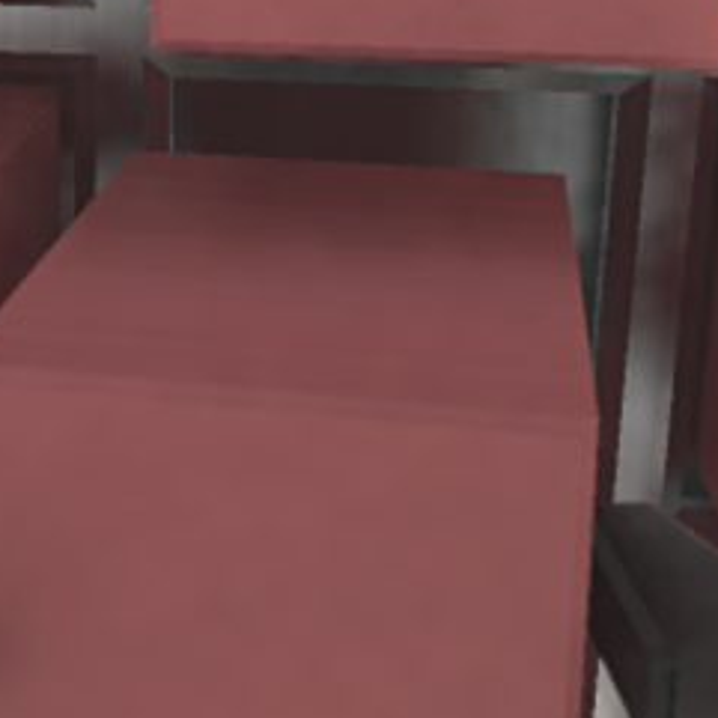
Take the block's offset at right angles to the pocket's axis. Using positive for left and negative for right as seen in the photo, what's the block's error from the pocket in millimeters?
+3 mm
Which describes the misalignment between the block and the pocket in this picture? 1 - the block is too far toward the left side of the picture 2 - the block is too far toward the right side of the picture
1
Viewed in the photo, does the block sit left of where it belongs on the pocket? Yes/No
Yes
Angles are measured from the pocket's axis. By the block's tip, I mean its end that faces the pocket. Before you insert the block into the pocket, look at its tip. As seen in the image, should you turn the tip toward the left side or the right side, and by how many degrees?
The left side, 7 degrees
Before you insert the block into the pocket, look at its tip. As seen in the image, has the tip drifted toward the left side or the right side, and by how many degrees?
The right side, 7 degrees
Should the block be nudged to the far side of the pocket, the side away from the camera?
No
